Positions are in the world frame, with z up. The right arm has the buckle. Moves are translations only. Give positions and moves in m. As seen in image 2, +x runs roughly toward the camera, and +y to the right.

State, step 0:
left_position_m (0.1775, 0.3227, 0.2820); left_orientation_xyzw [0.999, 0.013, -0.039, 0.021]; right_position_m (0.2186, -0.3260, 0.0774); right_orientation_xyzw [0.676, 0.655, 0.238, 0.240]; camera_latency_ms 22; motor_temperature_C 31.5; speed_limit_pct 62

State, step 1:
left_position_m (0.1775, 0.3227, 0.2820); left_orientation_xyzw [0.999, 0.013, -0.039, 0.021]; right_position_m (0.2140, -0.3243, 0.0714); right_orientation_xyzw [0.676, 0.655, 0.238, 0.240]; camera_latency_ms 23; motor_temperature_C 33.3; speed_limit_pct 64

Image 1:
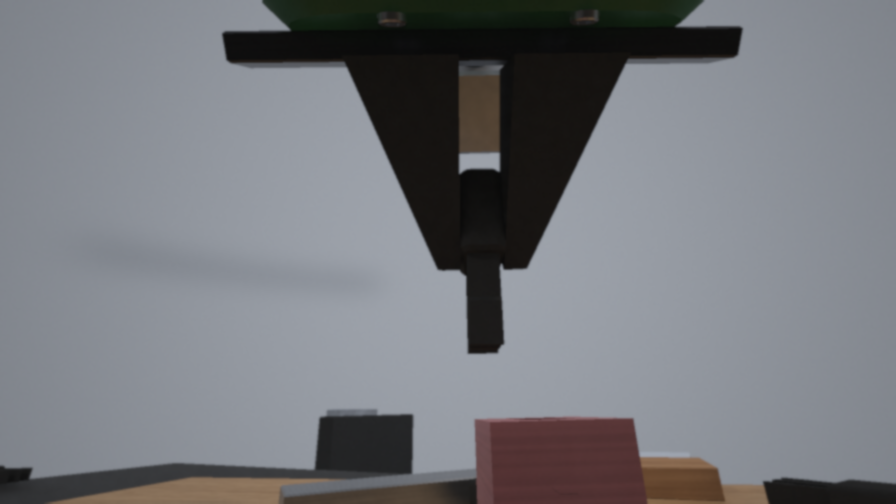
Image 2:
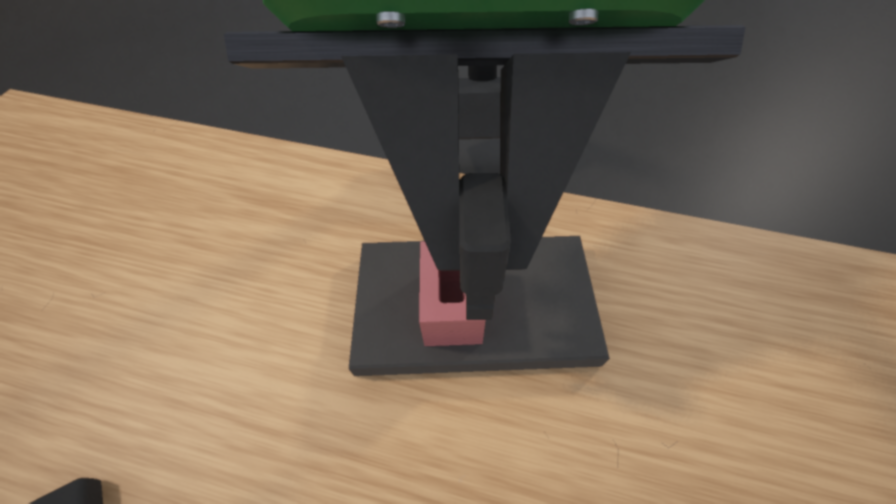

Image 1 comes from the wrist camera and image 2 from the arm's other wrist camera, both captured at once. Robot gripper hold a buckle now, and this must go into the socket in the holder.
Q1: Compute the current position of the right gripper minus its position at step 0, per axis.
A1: (-0.0046, 0.0017, -0.0060)
